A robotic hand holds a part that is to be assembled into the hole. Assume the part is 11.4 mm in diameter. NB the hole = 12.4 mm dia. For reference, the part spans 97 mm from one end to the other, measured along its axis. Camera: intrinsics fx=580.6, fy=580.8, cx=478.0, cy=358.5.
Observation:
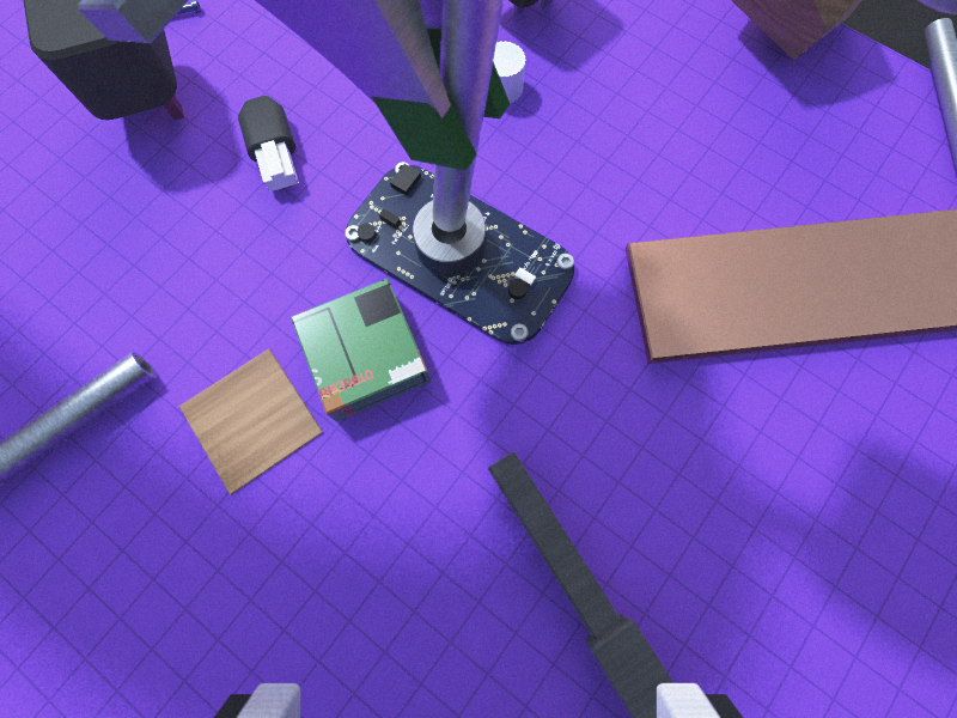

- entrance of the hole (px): (449, 228)
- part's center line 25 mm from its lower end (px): (453, 178)
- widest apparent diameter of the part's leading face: 34 px
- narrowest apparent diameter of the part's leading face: 31 px
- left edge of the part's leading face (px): (432, 216)
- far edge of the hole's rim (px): (447, 212)
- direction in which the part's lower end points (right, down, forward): [-0.10, 0.21, 0.97]
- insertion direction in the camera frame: [0.01, 0.28, 0.96]
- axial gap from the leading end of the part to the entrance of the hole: 5.7 mm
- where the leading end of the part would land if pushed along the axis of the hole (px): (450, 224)
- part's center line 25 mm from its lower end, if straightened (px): (444, 172)

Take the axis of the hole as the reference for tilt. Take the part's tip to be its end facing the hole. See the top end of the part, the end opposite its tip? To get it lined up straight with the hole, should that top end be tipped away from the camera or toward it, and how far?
Away from the camera, 5 degrees.

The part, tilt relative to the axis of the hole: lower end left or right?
left

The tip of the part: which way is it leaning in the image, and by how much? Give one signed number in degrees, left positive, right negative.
6°

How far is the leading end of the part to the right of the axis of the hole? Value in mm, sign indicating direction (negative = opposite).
0.5

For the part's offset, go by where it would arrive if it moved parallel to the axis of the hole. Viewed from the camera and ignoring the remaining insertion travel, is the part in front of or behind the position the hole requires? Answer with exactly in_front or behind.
behind

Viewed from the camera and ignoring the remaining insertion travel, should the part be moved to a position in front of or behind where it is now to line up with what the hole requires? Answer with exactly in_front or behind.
in_front
